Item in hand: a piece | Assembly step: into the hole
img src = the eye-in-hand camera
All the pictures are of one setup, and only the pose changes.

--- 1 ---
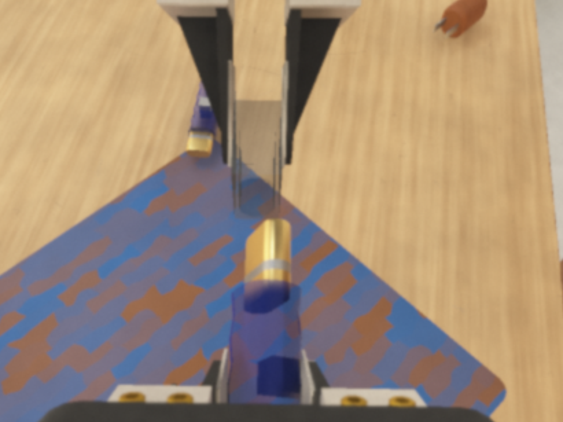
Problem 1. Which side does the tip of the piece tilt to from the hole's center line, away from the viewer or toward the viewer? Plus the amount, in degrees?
0°
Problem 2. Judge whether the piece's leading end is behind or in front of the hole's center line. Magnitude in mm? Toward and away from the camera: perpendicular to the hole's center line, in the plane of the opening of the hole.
1.8 mm behind
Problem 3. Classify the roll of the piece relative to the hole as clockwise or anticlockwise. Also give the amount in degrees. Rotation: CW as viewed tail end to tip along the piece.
25° clockwise
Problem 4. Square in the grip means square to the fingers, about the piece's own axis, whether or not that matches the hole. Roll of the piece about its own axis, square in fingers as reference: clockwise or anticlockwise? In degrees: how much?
25° clockwise
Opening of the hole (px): [256, 198]
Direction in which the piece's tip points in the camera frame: [0.03, -0.94, 0.33]

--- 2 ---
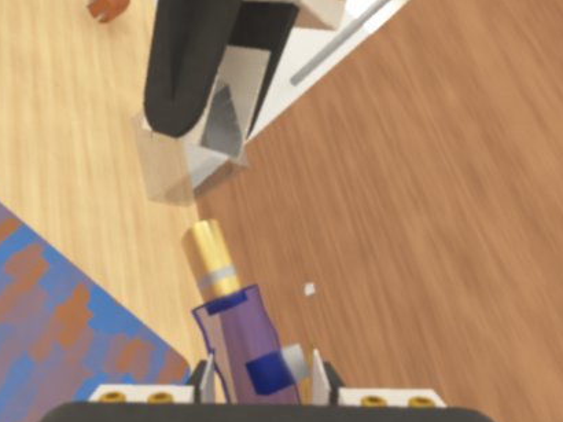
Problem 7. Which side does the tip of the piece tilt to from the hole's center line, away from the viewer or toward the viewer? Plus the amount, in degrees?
9° toward
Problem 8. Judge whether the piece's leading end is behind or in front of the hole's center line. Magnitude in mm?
2.7 mm behind
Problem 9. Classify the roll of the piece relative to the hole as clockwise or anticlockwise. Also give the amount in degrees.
33° anticlockwise
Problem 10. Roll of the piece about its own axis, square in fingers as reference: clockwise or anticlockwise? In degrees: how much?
20° clockwise
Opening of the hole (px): [197, 184]
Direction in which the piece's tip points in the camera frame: [-0.36, -0.93, 0.01]

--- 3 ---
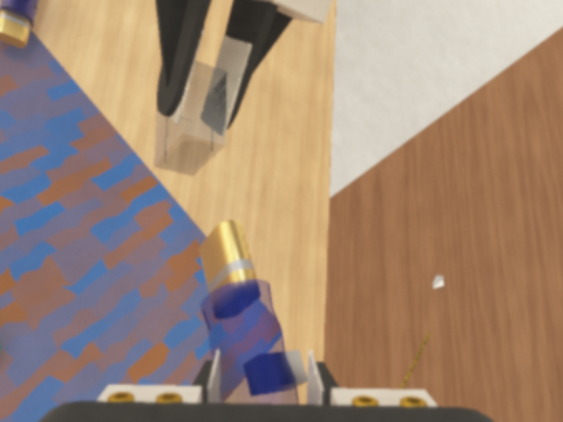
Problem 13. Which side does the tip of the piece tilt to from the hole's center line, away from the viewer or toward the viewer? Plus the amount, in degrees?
10° away
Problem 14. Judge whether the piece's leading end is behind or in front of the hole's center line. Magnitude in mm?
8.8 mm in front
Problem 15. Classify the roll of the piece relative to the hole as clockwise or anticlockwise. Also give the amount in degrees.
0°
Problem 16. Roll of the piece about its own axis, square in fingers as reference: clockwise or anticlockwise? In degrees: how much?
29° clockwise
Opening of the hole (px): [188, 156]
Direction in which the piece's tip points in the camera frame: [-0.24, -0.92, 0.31]

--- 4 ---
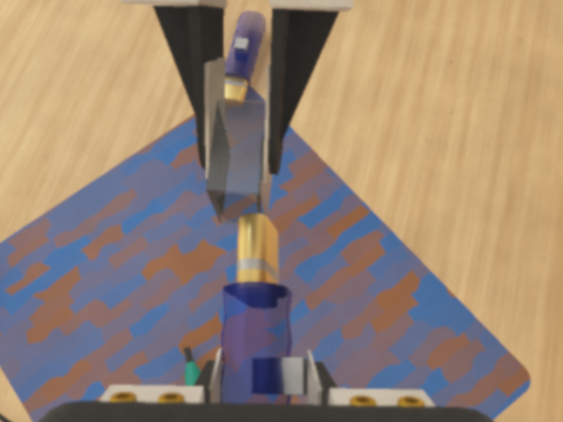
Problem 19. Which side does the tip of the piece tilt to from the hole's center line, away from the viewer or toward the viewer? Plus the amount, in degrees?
1° away
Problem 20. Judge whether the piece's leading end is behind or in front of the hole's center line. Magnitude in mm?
3.2 mm behind
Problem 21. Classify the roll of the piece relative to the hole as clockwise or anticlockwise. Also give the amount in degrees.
11° anticlockwise
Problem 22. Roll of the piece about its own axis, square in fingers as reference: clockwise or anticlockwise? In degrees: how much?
16° anticlockwise
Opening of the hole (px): [238, 209]
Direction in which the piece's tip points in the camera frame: [0.02, -0.98, 0.19]

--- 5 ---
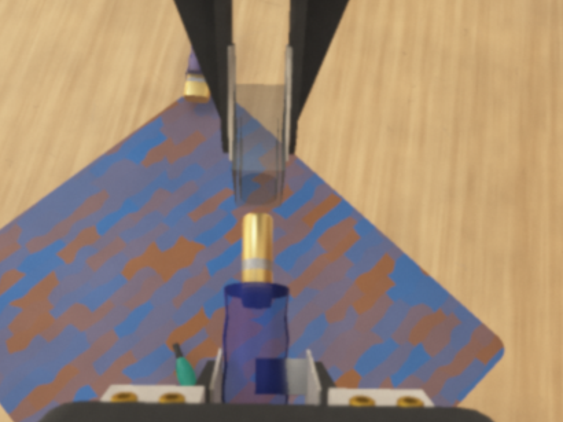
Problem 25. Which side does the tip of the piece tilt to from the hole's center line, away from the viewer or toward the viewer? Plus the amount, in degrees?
0°
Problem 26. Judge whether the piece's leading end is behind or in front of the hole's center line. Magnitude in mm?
0.0 mm
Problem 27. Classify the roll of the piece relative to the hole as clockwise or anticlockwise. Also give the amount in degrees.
0°
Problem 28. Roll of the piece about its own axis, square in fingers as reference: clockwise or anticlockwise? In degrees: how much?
0°
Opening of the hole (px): [258, 190]
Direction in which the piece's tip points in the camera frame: [0.02, -0.98, 0.19]

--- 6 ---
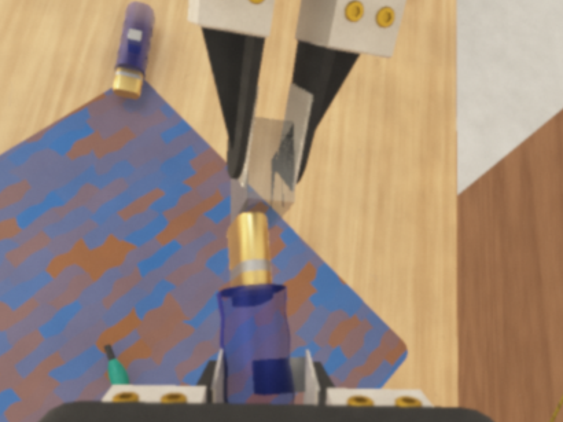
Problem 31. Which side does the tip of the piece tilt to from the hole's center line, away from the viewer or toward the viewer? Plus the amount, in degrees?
3° toward
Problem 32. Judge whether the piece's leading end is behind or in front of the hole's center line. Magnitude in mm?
14.9 mm in front
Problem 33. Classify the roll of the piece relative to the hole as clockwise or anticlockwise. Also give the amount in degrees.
2° clockwise
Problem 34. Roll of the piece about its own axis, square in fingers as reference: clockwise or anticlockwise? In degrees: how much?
16° clockwise
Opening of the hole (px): [260, 215]
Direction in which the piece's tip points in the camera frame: [-0.07, -0.99, 0.12]

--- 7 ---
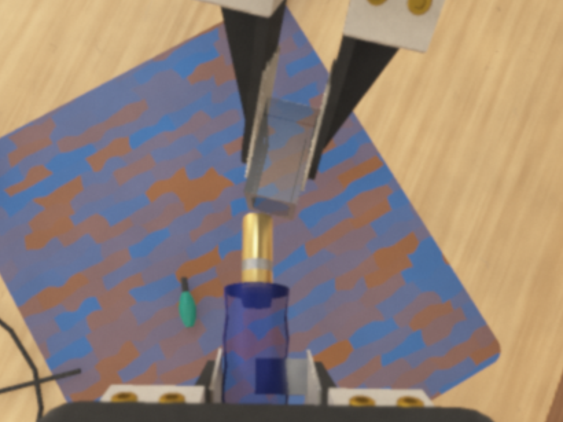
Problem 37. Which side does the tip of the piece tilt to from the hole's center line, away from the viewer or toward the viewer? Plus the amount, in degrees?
12° away
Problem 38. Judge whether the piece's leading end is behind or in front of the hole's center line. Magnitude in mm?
0.3 mm behind
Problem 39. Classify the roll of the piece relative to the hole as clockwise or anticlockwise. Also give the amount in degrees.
0°
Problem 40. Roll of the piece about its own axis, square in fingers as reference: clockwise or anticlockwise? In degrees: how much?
0°
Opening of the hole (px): [270, 207]
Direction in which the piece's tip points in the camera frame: [0.02, -0.98, 0.19]

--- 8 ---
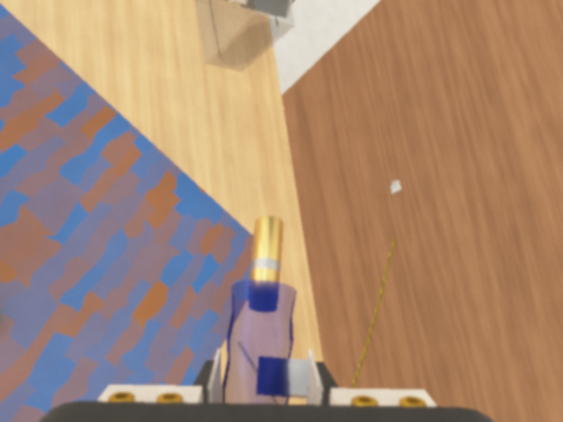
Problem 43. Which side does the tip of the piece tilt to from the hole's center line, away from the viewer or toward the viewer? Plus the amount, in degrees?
14° away
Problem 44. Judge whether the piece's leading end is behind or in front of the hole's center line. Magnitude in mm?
1.7 mm behind
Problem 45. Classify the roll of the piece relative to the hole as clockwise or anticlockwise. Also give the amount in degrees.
38° anticlockwise
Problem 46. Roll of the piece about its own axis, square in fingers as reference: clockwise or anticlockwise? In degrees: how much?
0°
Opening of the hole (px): [248, 45]
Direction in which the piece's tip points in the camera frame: [0.08, -0.96, 0.27]
